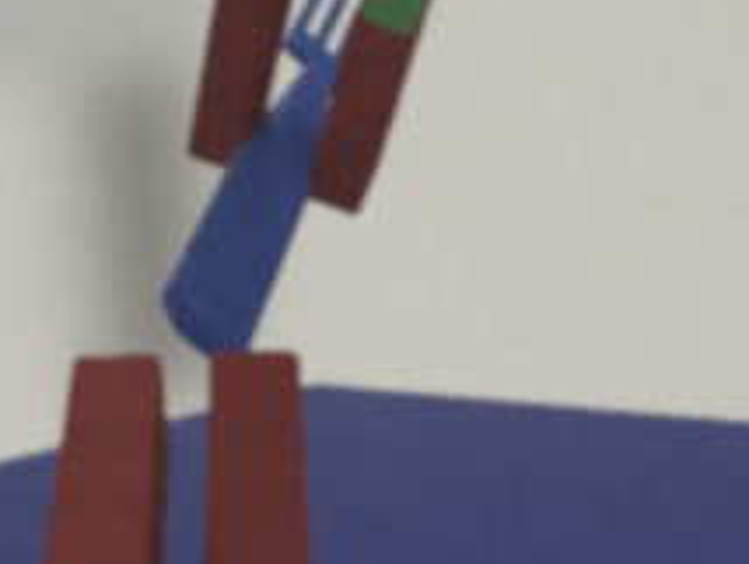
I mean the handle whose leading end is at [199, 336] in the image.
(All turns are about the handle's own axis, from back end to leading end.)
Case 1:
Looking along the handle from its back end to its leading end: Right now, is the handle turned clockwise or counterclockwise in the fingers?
counterclockwise
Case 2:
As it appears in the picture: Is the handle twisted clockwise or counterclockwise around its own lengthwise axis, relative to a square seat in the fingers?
clockwise
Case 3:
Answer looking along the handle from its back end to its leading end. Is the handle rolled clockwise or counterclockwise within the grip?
counterclockwise
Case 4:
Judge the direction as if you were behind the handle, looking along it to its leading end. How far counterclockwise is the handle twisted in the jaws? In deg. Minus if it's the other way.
28
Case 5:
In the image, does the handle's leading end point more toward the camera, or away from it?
toward
